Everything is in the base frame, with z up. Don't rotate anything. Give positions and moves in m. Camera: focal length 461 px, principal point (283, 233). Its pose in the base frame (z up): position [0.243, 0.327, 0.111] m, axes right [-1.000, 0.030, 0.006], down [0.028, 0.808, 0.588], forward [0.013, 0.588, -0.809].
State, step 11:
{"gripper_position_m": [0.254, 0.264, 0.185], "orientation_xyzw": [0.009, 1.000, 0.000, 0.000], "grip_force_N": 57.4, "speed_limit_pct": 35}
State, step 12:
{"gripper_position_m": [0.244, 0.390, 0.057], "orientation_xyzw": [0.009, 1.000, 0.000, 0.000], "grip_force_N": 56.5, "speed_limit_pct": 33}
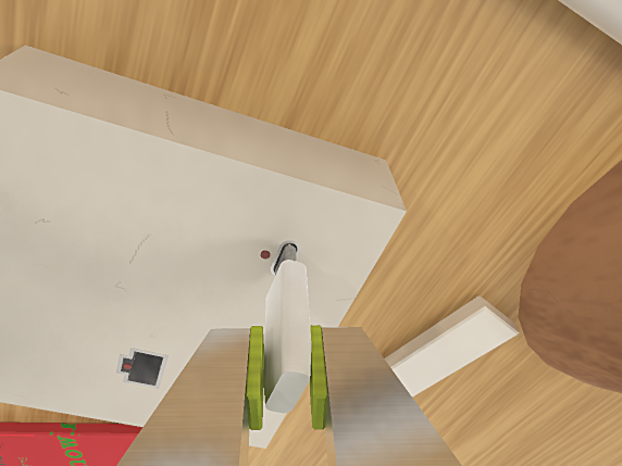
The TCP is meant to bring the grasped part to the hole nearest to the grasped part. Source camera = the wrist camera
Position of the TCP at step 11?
[0.254, 0.264, 0.185]
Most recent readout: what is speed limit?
33%
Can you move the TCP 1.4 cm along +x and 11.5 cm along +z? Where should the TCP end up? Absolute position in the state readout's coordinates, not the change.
[0.258, 0.390, 0.172]
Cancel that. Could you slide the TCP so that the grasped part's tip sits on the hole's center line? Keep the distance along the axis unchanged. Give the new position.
[0.244, 0.390, 0.057]
